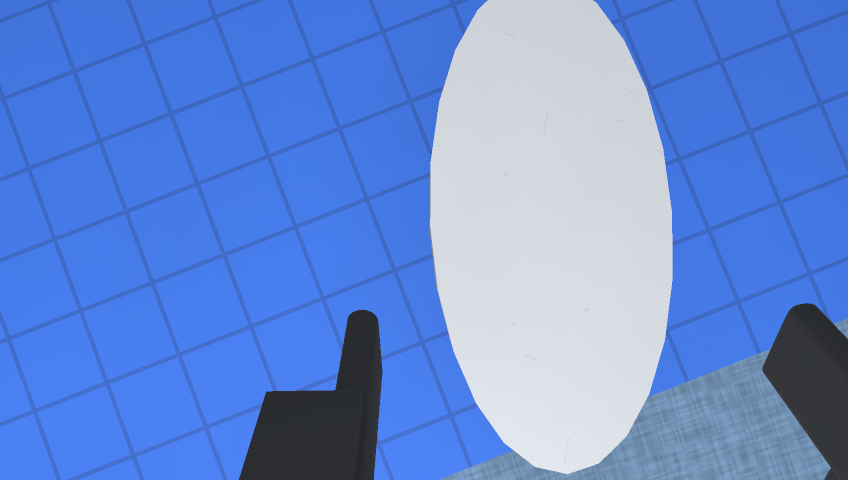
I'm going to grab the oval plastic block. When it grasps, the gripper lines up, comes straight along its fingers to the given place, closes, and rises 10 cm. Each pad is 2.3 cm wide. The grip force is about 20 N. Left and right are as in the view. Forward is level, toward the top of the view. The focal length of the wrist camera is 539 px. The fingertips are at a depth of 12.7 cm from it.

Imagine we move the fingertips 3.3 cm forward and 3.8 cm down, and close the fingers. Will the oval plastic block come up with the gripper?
Yes

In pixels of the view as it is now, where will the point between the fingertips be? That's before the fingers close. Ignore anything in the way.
[539, 213]
